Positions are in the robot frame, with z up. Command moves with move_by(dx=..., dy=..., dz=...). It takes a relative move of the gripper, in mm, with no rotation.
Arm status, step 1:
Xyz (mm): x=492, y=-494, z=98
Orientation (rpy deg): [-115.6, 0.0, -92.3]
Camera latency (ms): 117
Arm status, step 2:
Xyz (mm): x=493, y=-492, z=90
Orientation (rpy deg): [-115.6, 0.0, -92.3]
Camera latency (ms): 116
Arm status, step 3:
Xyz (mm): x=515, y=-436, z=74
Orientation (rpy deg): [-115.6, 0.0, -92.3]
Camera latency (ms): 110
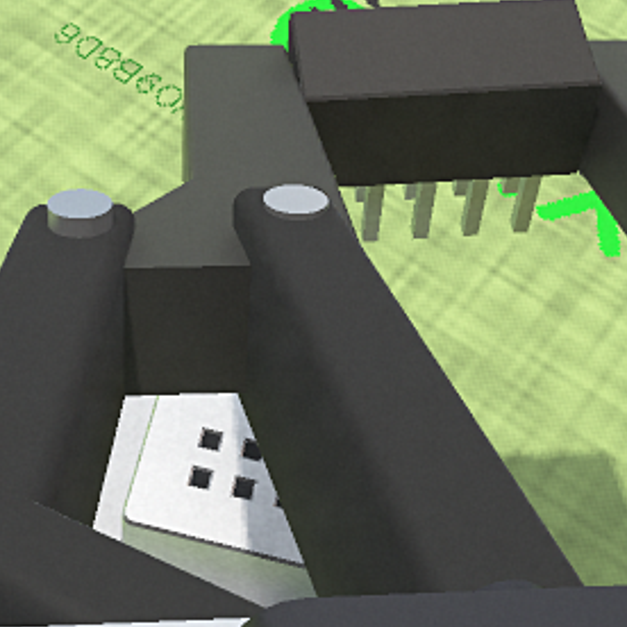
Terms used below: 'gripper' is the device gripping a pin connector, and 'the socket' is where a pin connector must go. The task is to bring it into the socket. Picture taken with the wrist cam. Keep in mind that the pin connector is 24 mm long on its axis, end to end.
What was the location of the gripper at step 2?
x=493, y=-492, z=90
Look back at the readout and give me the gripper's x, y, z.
x=515, y=-436, z=74
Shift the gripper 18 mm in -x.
move_by(dx=-18, dy=0, dz=0)
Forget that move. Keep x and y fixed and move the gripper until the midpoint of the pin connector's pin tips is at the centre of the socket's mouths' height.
move_by(dx=0, dy=0, dz=-36)
